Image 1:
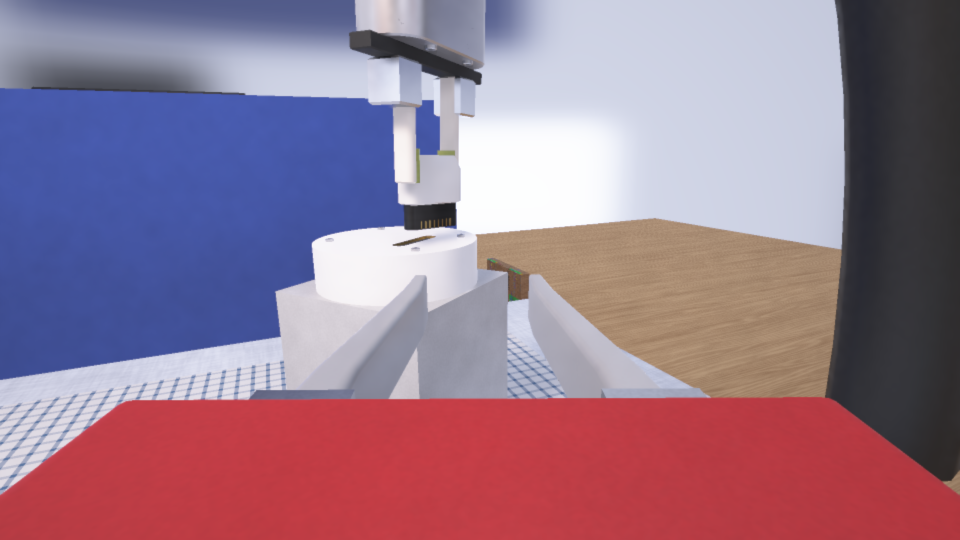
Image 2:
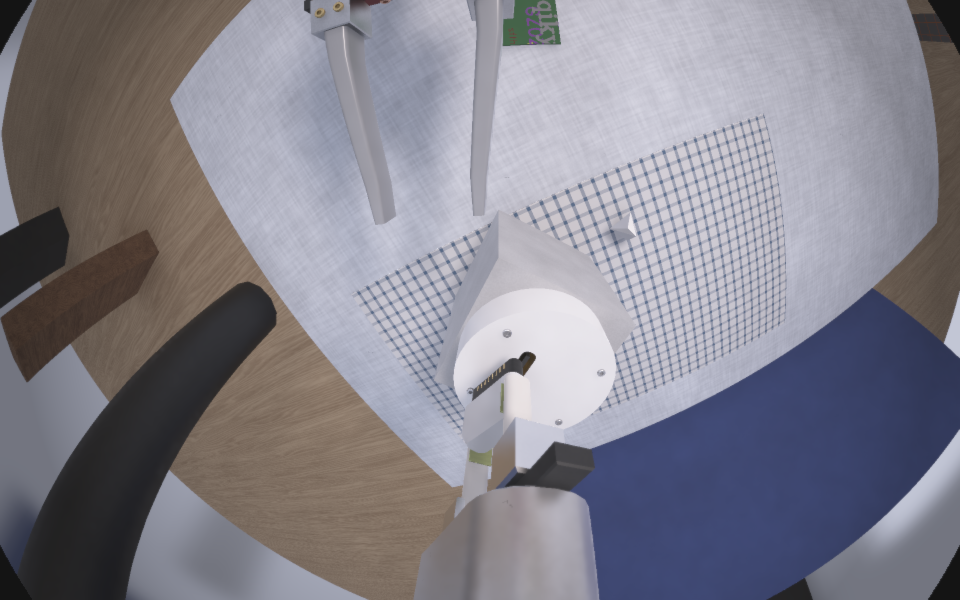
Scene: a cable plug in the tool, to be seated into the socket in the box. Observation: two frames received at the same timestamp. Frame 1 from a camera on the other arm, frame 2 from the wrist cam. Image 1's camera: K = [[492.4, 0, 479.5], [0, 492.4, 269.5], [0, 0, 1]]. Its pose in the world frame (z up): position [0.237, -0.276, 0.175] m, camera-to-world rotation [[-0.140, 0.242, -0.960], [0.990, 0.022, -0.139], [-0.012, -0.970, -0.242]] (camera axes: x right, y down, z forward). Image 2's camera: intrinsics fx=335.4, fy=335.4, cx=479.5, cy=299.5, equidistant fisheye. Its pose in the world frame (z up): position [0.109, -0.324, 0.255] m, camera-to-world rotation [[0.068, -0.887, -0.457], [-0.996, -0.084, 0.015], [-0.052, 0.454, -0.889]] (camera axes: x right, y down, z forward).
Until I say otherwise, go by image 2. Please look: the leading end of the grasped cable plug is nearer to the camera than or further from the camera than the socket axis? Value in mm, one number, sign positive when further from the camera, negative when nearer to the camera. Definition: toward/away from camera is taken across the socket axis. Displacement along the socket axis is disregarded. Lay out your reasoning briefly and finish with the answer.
Image 2: leading end at (496, 378), socket at (515, 375)
Image 1: leading end at (431, 227), socket at (414, 240)
Let g be the gap along the axis, d the offset away from image 2's camera, and s the offset to the right in image 2
s ≈ -8.8 mm
In image 2 it looks 1.0 mm out along the axis: 0.64 g + 0.77 d + 0.03 s = 1.0
In image 1 it looks 6.0 mm out along the axis: 0.98 g + 0.18 d + 0.03 s = 6.0
Solving: g = 7.2 mm, d = -4.3 mm
=> -4.3

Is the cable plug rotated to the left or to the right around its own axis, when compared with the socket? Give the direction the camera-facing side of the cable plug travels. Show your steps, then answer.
Across its leading end, its midline runs from (490, 374) to (502, 382)
Matched to the socket, that would run from (489, 375) to (504, 381)
So it's rolled about 14° to the right
=> right

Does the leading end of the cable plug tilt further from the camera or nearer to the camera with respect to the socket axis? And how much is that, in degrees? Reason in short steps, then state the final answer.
If it were straight, the cable plug would be seen about 40° from end-on
It's seen about 42° from end-on
Its tail end leans 42 - 40 = 2° further from the camera, so its leading end points nearer to the camera
=> 2° nearer

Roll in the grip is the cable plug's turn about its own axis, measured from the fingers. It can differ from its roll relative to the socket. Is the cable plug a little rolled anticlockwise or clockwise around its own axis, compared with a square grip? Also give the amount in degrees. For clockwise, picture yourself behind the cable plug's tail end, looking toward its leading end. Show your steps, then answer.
Across its leading end, its midline runs from (490, 374) to (502, 382)
Square in the fingers, that would run from (489, 376) to (504, 380)
So it's rolled about 19° clockwise
=> 19° clockwise
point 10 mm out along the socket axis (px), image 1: (413, 220)
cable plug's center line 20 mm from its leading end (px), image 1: (430, 184)
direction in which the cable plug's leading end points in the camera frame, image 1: [-0.01, 0.98, 0.22]
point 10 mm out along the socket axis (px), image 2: (516, 389)
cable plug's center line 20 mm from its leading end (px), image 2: (495, 410)
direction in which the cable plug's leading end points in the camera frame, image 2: [0.07, -0.48, 0.88]
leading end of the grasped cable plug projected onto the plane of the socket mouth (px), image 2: (497, 368)
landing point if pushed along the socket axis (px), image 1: (431, 242)
